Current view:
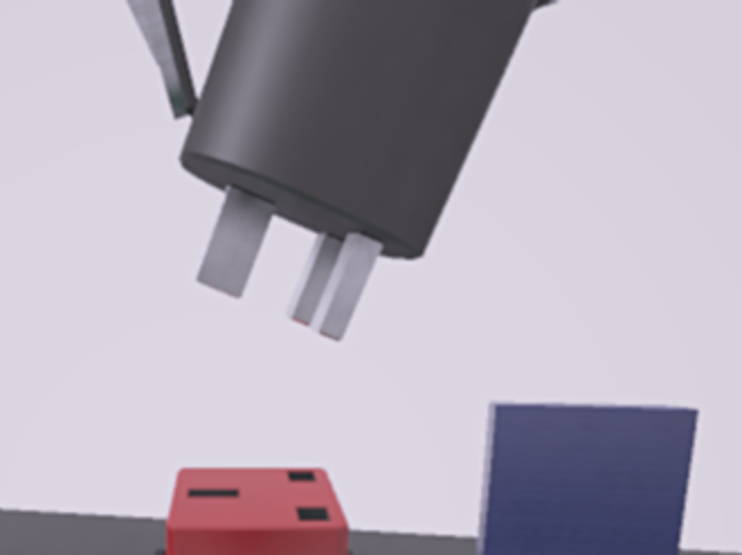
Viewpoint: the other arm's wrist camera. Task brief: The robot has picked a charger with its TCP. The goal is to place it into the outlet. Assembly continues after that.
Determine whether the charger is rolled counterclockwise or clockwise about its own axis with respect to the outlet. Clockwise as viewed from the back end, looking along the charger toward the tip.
counterclockwise

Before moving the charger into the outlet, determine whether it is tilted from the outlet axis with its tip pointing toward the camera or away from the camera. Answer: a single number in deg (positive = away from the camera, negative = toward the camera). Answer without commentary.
-4

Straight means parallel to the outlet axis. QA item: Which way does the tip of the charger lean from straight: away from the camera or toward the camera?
The tip leans 4° toward the camera.

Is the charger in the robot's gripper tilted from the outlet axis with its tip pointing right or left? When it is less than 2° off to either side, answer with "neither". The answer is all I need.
left

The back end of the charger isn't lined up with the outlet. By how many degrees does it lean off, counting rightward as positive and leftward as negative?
+21°

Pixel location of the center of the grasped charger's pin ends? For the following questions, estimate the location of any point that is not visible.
(258, 307)

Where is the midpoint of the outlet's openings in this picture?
(254, 493)

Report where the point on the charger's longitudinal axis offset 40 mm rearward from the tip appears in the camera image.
(358, 51)

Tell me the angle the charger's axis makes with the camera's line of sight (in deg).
89°

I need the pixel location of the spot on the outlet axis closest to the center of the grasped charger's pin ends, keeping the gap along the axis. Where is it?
(257, 307)

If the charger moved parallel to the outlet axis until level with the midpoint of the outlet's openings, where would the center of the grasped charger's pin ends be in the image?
(255, 494)
